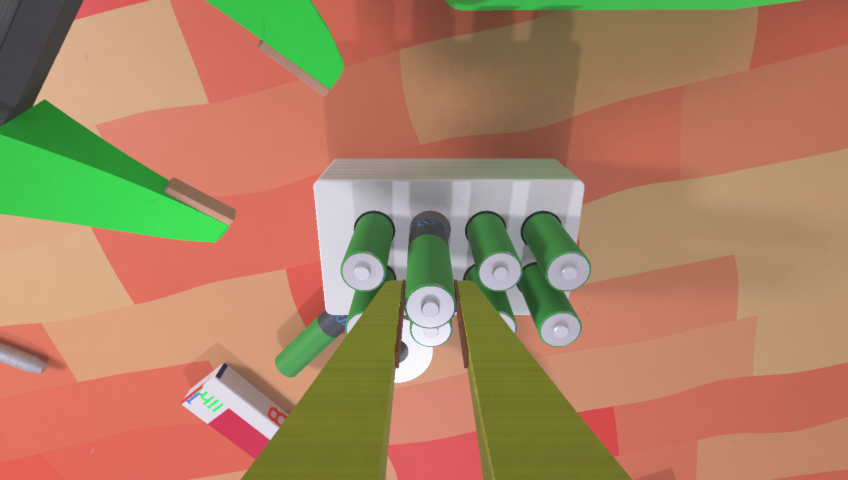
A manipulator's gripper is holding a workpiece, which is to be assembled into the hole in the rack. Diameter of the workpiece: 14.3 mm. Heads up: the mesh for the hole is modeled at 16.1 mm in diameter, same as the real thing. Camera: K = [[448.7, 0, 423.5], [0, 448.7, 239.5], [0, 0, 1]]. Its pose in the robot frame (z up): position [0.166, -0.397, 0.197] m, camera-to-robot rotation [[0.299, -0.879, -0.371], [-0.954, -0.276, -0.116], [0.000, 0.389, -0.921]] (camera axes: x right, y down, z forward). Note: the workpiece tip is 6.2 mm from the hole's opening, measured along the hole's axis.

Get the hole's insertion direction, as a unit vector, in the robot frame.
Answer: [0.00, 0.00, -1.00]
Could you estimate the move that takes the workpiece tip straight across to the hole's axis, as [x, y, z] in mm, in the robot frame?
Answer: [0.3, -0.8, 0.0]
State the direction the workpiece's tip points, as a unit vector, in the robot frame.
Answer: [0.00, 0.00, -1.00]
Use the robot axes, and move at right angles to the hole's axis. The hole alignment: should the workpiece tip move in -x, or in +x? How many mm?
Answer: +x, 0.3 mm
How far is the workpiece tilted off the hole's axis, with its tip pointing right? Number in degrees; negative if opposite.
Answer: -0.2
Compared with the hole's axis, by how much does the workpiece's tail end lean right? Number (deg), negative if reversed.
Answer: 0.2
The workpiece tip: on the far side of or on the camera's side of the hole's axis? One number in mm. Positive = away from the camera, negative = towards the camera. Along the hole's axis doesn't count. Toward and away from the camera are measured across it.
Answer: 0.0
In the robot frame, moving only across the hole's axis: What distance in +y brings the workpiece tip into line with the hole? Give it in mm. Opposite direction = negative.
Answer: -0.8
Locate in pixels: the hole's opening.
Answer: [430, 230]
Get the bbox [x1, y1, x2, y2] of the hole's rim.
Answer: [409, 210, 450, 249]
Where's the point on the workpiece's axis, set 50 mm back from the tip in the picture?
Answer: [430, 307]
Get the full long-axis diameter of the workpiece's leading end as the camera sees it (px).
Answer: 38 px
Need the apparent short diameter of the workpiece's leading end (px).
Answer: 35 px
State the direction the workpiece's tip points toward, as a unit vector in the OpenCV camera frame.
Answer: [0.00, -0.39, 0.92]
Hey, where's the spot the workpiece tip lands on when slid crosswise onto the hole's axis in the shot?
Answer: [430, 236]
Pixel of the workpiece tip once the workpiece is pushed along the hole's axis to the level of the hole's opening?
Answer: [427, 230]
